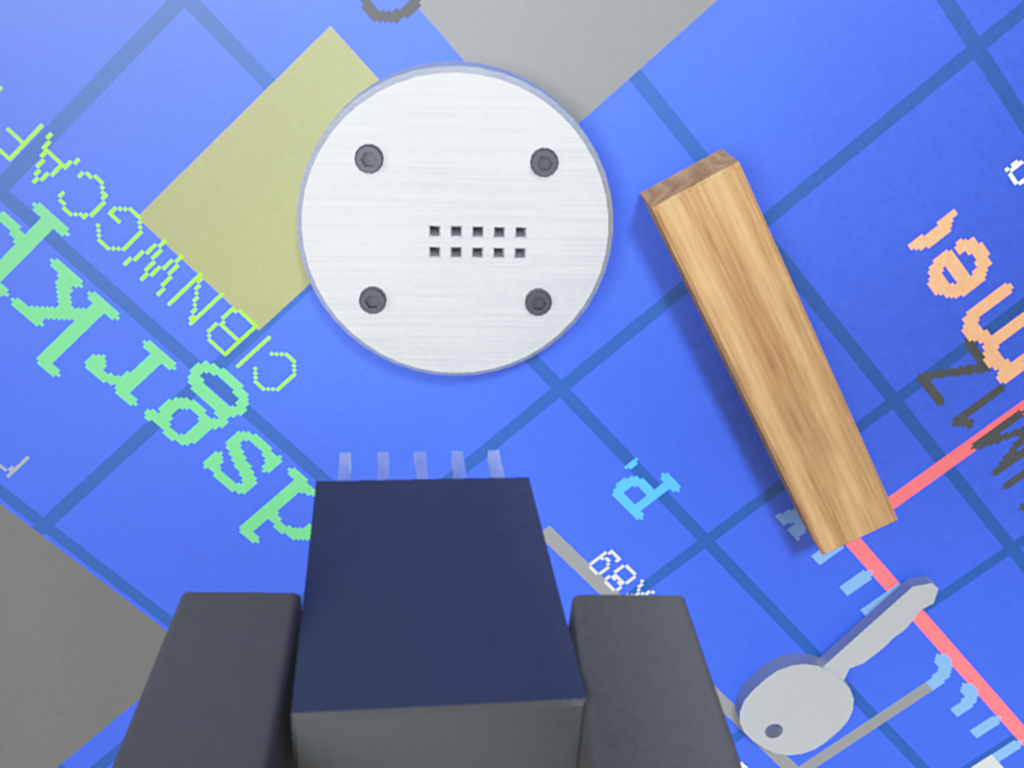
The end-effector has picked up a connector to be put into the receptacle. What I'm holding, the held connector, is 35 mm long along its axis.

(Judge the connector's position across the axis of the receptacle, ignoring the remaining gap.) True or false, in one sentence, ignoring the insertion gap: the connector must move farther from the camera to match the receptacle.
False, it must not move farther from the camera.

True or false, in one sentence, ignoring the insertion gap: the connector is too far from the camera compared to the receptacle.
True, it is too far from the camera.

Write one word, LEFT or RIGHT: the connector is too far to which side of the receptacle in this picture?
LEFT

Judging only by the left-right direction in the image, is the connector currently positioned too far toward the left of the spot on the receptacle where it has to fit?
Yes

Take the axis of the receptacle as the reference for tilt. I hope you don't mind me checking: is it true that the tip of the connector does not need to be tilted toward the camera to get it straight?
Yes

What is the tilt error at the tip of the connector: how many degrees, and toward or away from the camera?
2.8° toward the camera

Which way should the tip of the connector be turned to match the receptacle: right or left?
Right

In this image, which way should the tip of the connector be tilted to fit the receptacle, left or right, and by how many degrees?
Right, 3.9 degrees
